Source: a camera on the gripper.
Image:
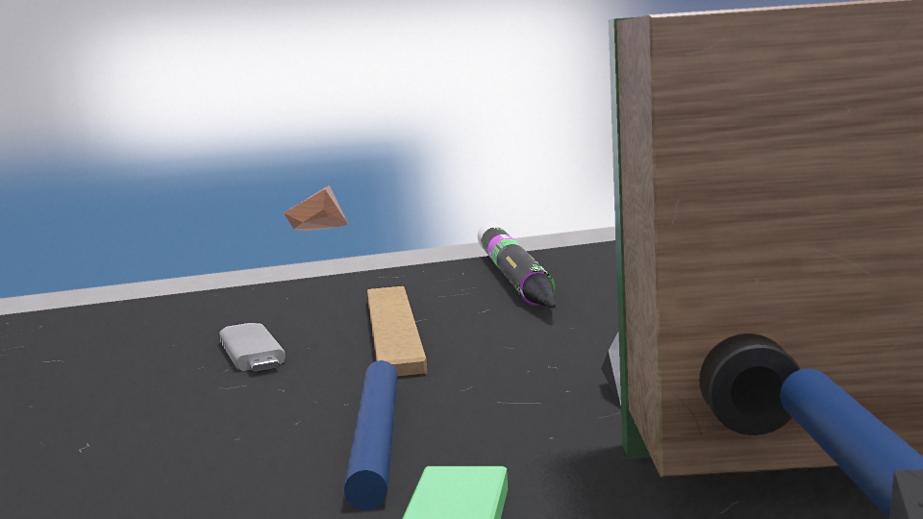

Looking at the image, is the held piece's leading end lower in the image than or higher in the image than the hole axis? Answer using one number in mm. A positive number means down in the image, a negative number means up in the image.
-0.8
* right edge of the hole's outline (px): [783, 391]
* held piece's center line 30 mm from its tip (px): [883, 465]
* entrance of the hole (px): [757, 391]
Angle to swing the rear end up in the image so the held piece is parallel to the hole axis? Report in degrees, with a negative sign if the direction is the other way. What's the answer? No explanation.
-1
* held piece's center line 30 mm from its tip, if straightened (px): [883, 470]
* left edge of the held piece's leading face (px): [780, 393]
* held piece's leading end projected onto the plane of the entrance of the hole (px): [799, 386]
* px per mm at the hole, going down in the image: 5.7
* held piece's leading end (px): [806, 393]
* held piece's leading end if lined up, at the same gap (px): [763, 398]
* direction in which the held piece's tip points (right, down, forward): [0.00, -0.19, 0.98]
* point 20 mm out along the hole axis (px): [796, 437]
